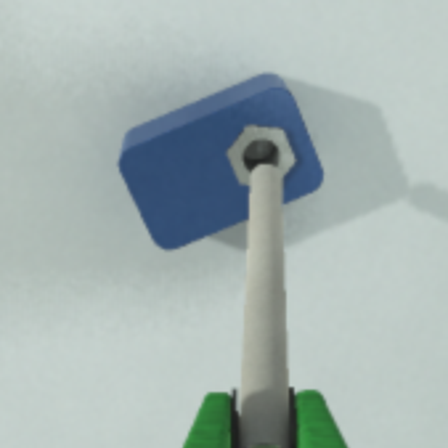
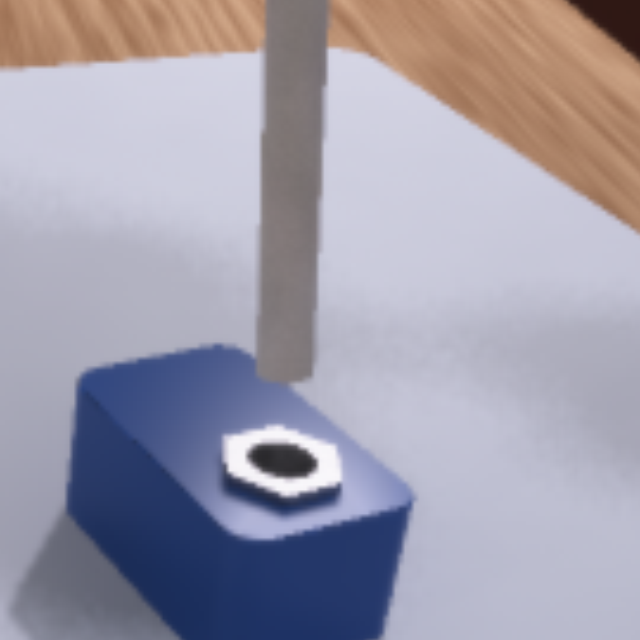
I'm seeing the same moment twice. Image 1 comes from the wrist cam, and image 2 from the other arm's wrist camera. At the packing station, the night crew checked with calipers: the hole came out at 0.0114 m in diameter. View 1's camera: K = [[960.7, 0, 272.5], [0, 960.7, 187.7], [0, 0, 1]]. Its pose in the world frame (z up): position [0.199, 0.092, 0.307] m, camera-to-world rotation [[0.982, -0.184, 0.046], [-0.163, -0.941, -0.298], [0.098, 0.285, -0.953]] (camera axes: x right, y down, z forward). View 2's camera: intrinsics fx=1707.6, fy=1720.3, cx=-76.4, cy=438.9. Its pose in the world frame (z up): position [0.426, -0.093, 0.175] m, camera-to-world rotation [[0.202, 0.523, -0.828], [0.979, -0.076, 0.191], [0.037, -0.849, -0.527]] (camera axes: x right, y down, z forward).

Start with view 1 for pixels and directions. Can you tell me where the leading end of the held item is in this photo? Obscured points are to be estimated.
(266, 178)
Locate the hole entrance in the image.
(261, 157)
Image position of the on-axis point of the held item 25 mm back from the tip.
(265, 213)
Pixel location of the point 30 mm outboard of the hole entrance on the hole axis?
(271, 185)
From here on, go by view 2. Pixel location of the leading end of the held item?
(284, 371)
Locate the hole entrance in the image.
(282, 459)
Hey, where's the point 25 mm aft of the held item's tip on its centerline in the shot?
(289, 218)
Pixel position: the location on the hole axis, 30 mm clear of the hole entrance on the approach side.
(311, 292)
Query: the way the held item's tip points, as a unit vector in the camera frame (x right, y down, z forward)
[0.06, 0.89, 0.45]
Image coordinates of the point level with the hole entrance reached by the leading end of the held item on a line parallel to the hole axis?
(269, 459)
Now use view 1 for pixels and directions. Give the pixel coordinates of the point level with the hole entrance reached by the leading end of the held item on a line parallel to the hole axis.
(261, 163)
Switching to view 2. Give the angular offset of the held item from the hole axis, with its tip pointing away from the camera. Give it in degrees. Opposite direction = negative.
-4
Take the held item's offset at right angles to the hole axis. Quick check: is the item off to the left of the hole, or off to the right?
It's off to the left.
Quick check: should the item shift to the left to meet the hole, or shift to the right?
It should shift to the right.
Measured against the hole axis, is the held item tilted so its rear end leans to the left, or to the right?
left
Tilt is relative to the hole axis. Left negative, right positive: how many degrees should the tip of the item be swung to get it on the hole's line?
-7°
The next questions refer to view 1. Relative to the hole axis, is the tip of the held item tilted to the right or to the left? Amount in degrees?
7° right
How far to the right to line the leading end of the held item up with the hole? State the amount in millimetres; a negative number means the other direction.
1
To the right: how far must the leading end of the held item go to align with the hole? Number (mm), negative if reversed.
1
